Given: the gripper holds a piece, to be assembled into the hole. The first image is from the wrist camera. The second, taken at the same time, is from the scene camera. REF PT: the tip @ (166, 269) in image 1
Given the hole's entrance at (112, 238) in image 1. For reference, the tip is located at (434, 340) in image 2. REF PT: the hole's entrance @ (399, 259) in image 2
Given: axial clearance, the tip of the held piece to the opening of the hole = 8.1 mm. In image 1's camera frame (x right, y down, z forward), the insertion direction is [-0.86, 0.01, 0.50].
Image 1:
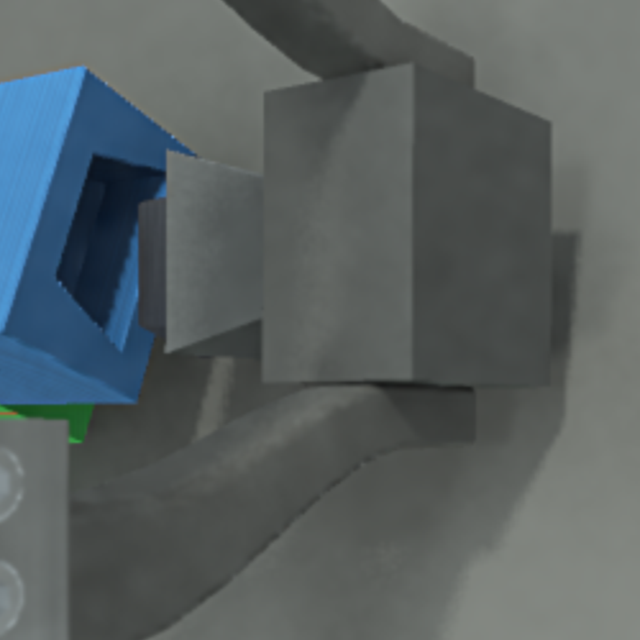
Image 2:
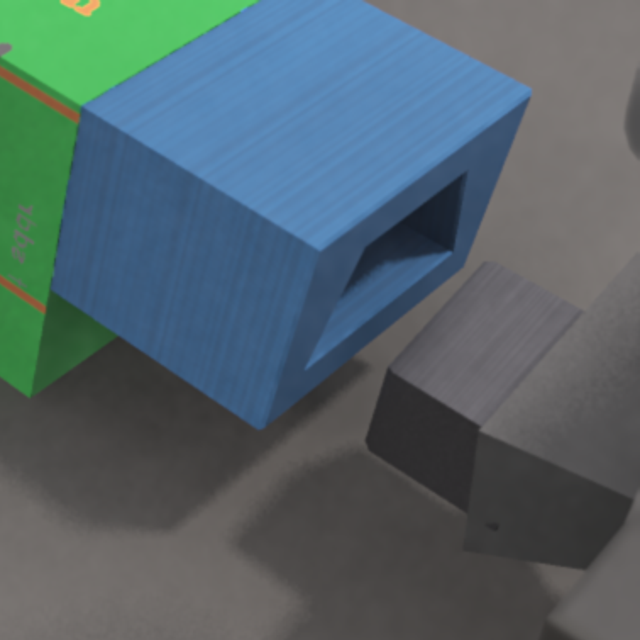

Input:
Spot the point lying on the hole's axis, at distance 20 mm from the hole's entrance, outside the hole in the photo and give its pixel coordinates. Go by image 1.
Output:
(217, 226)

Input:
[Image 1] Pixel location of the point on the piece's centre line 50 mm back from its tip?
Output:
(460, 241)

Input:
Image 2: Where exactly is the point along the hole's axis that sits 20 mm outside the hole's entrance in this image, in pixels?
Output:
(562, 356)

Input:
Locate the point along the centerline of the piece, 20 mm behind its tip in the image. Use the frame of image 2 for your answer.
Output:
(602, 439)

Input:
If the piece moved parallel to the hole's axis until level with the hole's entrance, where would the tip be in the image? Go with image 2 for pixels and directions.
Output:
(370, 301)

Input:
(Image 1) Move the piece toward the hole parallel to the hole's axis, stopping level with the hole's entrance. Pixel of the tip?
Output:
(125, 273)

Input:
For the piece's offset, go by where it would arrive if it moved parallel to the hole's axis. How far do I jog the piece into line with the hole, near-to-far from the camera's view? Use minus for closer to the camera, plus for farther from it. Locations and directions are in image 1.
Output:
-1 mm

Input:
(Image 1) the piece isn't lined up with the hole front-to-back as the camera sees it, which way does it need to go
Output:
forward, toward the camera

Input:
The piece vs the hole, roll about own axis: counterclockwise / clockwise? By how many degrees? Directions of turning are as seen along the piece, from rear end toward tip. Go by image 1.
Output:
Counterclockwise, 20°

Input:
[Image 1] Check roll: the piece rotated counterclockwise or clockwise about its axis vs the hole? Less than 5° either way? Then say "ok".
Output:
Counterclockwise

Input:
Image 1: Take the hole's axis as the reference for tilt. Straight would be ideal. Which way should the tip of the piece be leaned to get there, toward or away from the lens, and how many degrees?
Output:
Toward the lens, 2°

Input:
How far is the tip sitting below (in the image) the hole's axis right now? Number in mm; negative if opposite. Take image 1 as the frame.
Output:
5

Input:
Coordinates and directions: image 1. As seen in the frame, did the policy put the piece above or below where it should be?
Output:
Below
